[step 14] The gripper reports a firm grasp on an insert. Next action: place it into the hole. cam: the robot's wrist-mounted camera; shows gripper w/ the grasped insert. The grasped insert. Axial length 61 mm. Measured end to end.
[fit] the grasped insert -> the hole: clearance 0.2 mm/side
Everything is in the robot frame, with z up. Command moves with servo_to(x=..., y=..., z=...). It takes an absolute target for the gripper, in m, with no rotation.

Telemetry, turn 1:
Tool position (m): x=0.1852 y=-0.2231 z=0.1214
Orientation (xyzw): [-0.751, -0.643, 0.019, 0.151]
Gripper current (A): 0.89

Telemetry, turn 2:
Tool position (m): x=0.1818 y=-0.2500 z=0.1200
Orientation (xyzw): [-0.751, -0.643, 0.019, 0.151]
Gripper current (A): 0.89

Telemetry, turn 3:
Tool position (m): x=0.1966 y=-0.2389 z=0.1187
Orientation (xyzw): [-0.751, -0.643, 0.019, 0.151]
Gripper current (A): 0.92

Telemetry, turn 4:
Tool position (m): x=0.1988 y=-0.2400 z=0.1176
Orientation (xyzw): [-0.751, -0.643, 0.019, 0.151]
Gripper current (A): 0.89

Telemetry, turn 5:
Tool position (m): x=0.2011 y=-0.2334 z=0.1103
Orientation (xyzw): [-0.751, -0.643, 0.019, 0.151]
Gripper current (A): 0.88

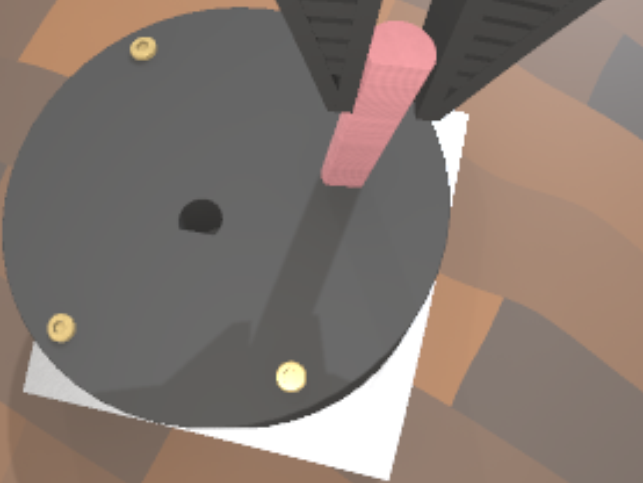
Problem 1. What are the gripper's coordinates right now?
x=0.2011 y=-0.2334 z=0.1103
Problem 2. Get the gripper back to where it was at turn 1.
servo_to(x=0.1852, y=-0.2231, z=0.1214)
